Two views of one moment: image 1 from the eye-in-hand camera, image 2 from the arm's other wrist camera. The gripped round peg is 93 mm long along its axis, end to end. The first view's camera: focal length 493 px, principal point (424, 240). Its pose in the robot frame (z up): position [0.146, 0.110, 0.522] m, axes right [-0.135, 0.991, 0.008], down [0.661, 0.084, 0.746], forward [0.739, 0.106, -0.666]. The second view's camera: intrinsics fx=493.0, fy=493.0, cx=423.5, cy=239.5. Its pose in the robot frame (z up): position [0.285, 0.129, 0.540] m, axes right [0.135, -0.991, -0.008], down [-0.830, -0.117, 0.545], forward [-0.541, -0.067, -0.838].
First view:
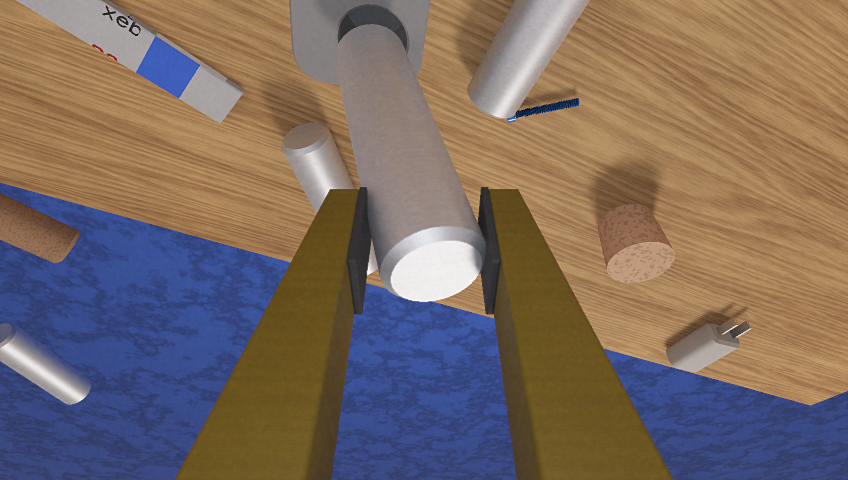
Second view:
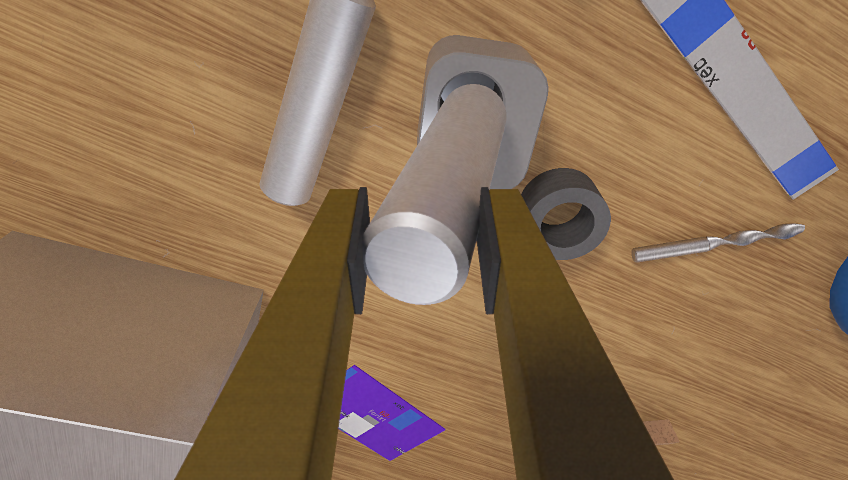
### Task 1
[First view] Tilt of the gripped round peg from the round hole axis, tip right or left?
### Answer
left
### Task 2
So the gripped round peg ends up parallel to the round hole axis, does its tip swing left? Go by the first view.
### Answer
no
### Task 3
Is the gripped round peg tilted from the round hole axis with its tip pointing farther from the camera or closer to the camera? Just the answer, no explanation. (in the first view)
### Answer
farther
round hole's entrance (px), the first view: (372, 42)
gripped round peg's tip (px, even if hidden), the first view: (369, 56)
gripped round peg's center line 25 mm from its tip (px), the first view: (382, 97)
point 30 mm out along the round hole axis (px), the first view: (366, 89)
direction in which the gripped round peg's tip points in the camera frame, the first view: [-0.22, -0.72, 0.65]
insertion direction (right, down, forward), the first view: [-0.01, -0.75, 0.67]
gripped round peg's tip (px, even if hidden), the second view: (474, 115)
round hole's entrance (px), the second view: (471, 105)
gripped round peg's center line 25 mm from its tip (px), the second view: (463, 141)
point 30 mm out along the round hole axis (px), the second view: (478, 135)
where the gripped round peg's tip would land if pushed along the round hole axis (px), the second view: (472, 106)
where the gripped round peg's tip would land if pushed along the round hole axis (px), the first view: (371, 41)
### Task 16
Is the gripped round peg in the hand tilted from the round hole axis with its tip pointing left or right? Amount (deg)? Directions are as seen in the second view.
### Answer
12° right
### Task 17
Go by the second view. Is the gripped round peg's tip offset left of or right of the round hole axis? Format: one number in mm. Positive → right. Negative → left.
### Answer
+0.2
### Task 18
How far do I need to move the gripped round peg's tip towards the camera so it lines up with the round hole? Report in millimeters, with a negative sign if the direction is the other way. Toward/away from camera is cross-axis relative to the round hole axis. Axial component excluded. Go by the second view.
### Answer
+0.2
